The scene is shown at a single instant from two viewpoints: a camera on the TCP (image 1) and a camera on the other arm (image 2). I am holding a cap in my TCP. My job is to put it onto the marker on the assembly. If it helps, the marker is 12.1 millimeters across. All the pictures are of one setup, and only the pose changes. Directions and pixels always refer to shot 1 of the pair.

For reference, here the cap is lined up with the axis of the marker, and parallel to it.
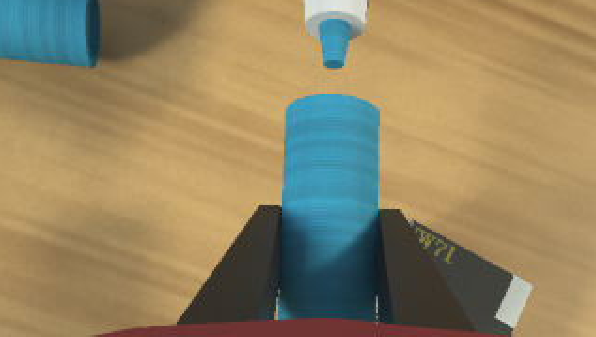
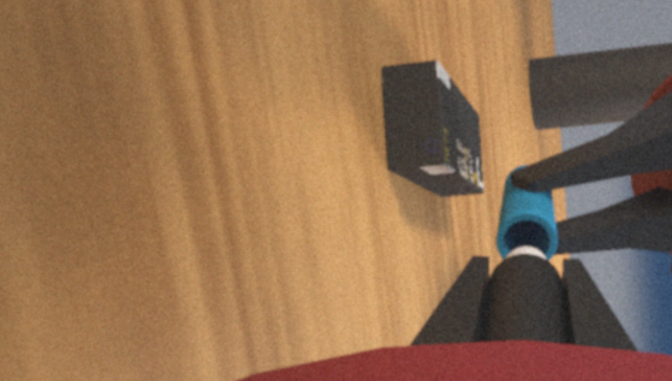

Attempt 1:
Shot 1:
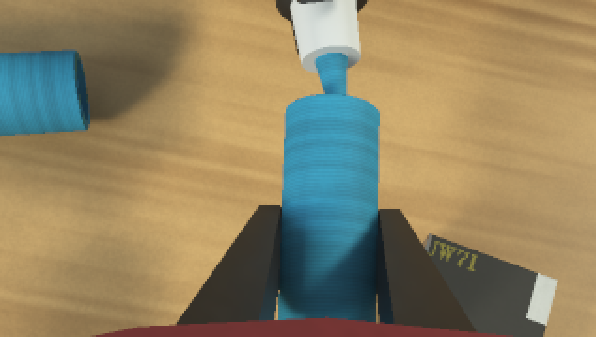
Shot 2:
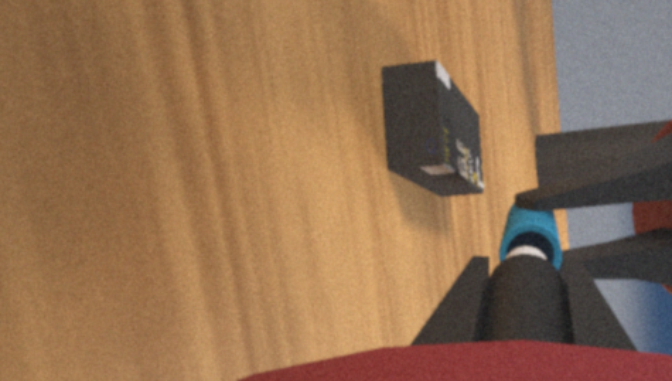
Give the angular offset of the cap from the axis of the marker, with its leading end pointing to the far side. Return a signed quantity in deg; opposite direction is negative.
+1
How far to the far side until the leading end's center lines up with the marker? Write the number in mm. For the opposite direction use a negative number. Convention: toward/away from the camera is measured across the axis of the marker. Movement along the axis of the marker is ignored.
+1.1
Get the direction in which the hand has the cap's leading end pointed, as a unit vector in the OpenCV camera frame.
[0.02, -0.99, 0.15]

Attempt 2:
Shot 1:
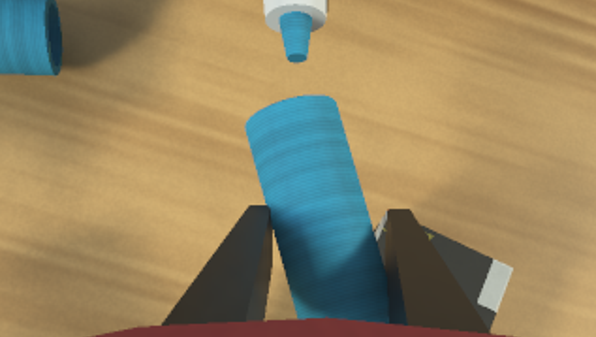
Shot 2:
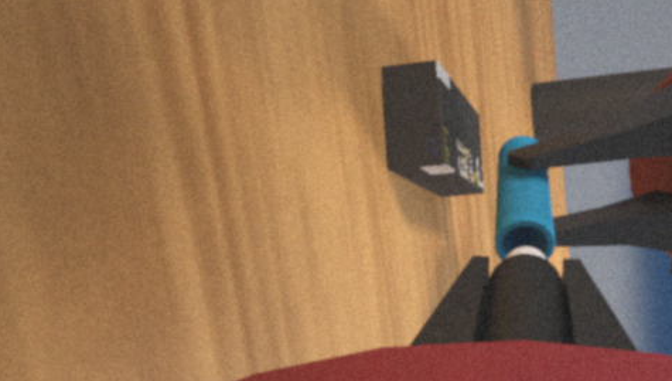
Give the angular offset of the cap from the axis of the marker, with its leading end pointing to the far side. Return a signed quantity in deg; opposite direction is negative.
-2
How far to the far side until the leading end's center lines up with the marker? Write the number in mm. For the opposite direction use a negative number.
-0.5
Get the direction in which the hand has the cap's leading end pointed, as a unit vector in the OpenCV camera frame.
[-0.27, -0.96, 0.09]

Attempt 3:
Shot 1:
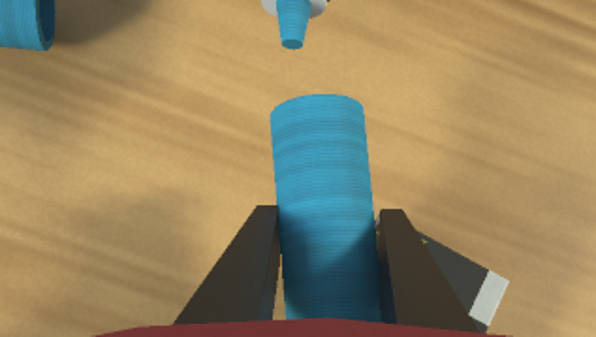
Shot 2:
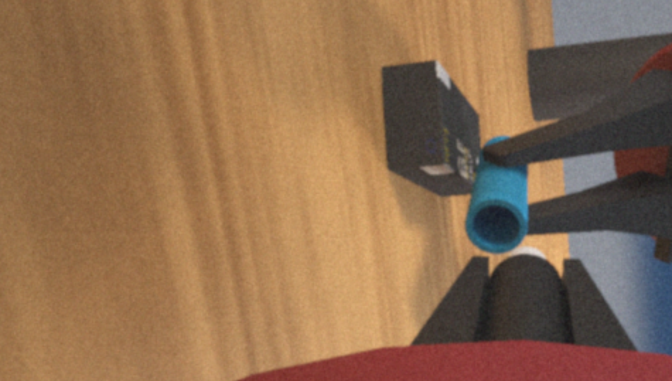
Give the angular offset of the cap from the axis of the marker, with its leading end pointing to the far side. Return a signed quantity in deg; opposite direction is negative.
0
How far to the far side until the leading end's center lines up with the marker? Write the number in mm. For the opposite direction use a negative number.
-8.1
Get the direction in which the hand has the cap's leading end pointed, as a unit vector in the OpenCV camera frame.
[-0.09, -0.99, 0.14]

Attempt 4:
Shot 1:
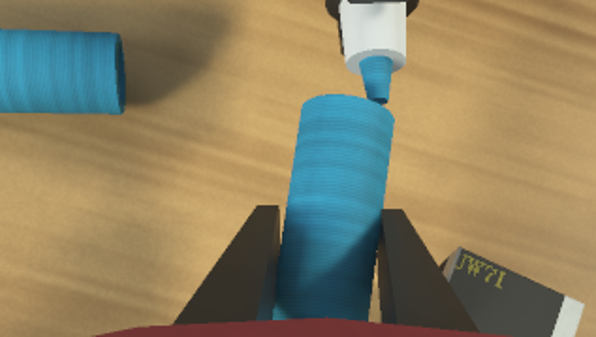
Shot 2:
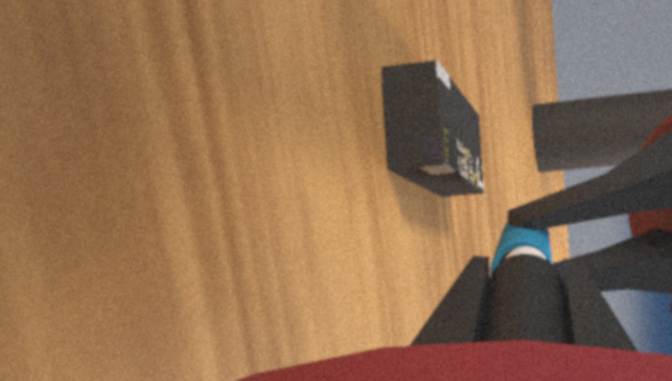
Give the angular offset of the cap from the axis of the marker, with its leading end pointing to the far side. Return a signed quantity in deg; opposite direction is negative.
+2
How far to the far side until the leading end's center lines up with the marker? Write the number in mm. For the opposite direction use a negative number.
-0.7
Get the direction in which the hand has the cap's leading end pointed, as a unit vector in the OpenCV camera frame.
[0.14, -0.98, 0.16]

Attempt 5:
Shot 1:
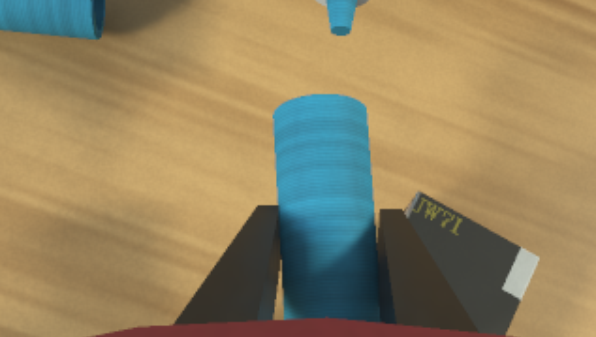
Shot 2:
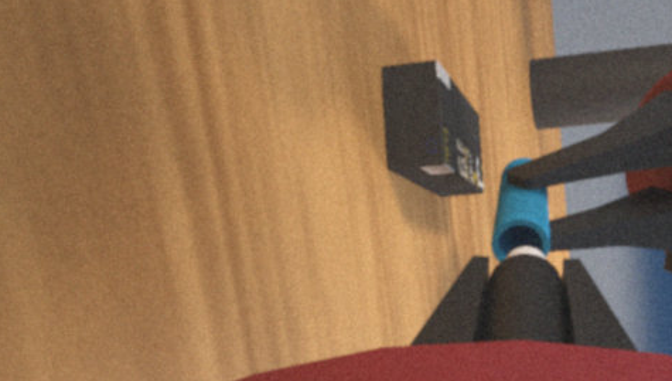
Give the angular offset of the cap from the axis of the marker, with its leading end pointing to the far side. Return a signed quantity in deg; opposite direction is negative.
0
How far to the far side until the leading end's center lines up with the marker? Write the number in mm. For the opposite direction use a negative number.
-1.7
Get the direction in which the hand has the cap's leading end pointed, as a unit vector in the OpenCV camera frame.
[-0.07, -0.99, 0.15]
